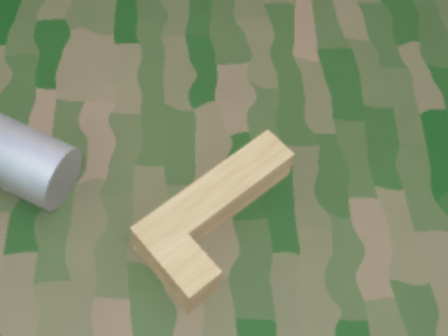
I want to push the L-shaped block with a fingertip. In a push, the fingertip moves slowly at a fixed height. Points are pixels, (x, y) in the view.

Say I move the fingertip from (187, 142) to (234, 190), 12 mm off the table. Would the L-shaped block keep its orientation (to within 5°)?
No.
